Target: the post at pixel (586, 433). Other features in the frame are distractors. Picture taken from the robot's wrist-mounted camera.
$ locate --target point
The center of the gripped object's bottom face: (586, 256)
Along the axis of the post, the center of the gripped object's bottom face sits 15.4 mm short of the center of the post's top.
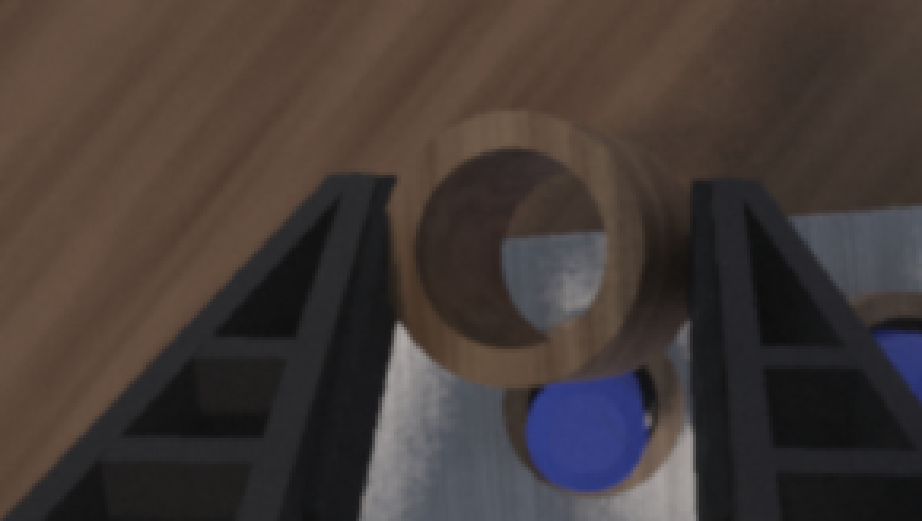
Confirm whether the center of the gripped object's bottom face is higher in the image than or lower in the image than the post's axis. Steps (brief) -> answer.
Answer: Leading end at (586, 256), post at (586, 433)
Gap along the axis ≈ 15.4 mm
Pushed straight on, it lands at (589, 260)
Its miss has a component of 173.3 px toward the top of the picture
Scale that way ≈ 10.37 px/mm
Offset = 173.3 / 10.37 = 16.7 mm
=> Higher
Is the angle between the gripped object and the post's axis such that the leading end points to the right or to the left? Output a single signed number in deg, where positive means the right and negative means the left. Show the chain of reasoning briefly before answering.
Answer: Leading end at (586, 256)
20 mm back along its center line: (514, 249)
If it were straight, that would be at (582, 251)
The difference has a component of 67.6 px to the left
At about 12.65 px/mm, that's 67.6 / 12.65 = 5.3 mm
Its rear end leans asin(5.3 / 20) = 15° that way, so its leading end points to the right
=> 15
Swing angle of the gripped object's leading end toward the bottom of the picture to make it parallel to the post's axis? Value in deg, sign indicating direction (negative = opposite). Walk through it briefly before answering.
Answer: Leading end at (586, 256)
20 mm back along its center line: (514, 249)
If it were straight, that would be at (582, 251)
The difference has a component of 2.5 px toward the top of the picture
At about 12.65 px/mm, that's 2.5 / 12.65 = 0.2 mm
Its rear end leans asin(0.2 / 20) = 1° that way, so its leading end points toward the bottom of the picture
=> -1
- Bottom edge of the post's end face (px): (586, 474)
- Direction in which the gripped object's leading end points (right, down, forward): [0.29, 0.07, 0.96]
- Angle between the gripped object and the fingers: 36°
